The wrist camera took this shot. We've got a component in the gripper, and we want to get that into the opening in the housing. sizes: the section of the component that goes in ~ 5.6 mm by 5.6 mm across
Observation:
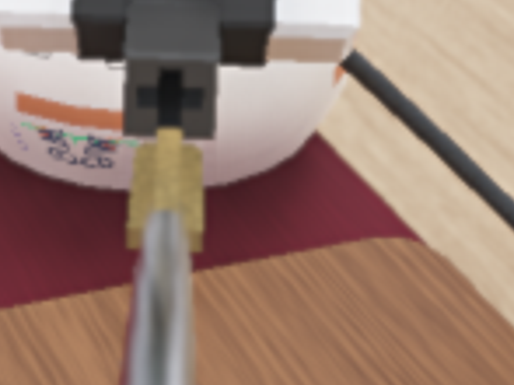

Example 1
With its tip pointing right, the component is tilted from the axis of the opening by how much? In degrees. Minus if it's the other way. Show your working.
Tip at (168,149)
20 mm back along its center line: (162,288)
If it were straight, that would be at (164,275)
The difference has a component of 1.2 px left
At about 13.77 px/mm, that's 1.2 / 13.77 = 0.1 mm
Its rear end leans asin(0.1 / 20) = 0° that way
Final answer: 0

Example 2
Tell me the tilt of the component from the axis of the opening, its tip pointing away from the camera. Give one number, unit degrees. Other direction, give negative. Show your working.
If it were straight, the component would be seen about 27° from end-on
It's seen about 30° from end-on
Its rear end leans 30 - 27 = 3° farther from the camera, so its tip points closer to the camera
Final answer: -3

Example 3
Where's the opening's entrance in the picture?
(170,98)

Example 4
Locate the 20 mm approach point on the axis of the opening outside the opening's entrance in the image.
(165,209)

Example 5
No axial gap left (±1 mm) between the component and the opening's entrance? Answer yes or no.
no

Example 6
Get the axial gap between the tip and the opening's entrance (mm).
9.7 mm

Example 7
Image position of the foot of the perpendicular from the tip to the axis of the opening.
(168,148)

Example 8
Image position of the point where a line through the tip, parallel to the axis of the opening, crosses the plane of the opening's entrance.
(170,98)
